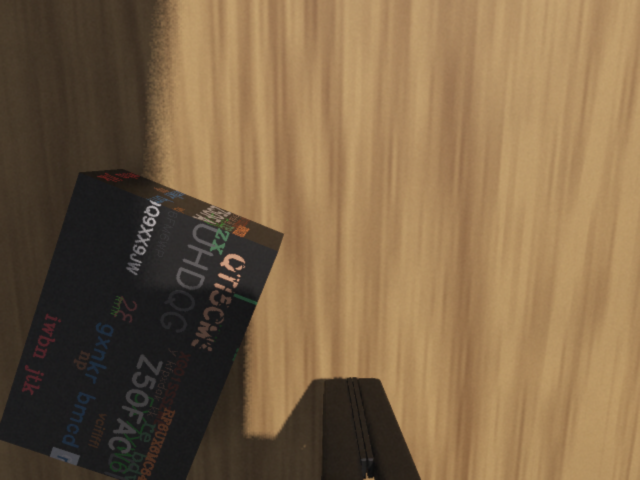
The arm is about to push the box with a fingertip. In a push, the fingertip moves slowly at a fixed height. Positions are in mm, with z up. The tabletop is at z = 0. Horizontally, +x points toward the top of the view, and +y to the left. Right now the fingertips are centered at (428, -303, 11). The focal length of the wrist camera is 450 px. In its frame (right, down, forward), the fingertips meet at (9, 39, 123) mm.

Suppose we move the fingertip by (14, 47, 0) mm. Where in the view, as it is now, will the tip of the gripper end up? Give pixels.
(174, 336)

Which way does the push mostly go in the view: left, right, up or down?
left

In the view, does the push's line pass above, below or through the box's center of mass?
Through it

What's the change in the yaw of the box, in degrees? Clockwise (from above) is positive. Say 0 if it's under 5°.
0

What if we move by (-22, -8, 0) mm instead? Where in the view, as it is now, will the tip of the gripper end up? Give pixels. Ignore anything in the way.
(377, 456)

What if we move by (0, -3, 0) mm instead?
(362, 384)
